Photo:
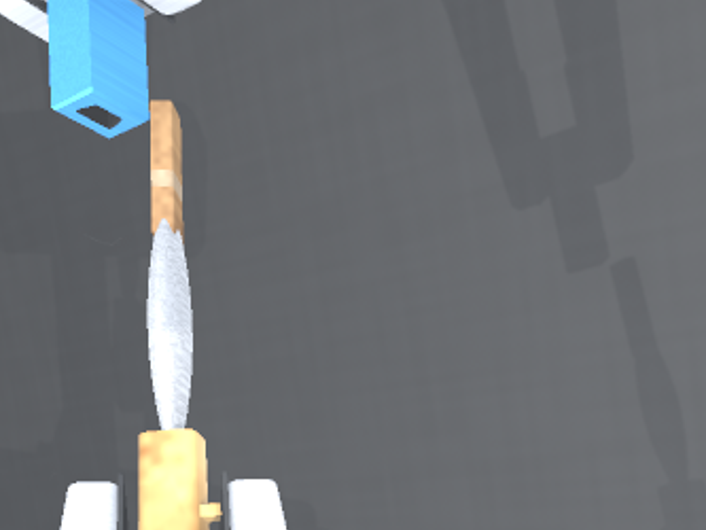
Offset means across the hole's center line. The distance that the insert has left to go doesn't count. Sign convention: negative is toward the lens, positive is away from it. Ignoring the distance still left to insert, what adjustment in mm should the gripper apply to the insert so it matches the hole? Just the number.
2
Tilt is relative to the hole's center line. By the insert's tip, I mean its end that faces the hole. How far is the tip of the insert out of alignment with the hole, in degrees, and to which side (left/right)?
1.6 degrees, right
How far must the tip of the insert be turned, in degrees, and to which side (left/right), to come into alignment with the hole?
1.6 degrees, left
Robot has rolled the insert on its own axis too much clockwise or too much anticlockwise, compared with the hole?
clockwise
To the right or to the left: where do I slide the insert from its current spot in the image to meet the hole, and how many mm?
To the left, 8 mm
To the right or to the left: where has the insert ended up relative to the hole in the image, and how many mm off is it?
To the right, 8 mm
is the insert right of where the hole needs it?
yes
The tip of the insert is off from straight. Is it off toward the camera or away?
away
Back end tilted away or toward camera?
toward
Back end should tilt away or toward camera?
away
